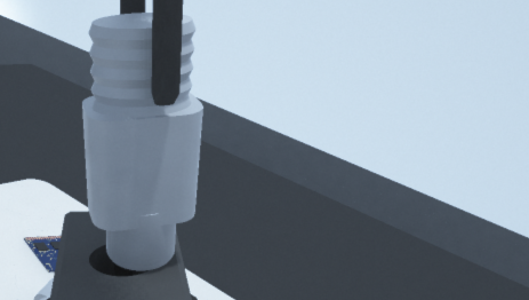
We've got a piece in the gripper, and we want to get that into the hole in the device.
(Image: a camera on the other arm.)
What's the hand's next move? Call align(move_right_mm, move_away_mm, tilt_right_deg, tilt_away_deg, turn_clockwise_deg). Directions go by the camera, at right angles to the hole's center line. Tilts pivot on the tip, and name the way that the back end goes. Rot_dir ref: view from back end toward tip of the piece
align(-4.0, -0.3, 0, 6, 11)
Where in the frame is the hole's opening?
[123, 258]
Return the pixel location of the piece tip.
[140, 251]
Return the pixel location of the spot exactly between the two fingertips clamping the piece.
[148, 93]
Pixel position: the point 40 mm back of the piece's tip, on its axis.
[142, 75]
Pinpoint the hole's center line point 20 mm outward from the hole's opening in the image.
[121, 176]
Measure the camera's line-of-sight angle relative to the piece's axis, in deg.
55°
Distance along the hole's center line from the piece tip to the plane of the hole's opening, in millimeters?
2 mm
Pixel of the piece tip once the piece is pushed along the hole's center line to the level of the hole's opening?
[140, 257]
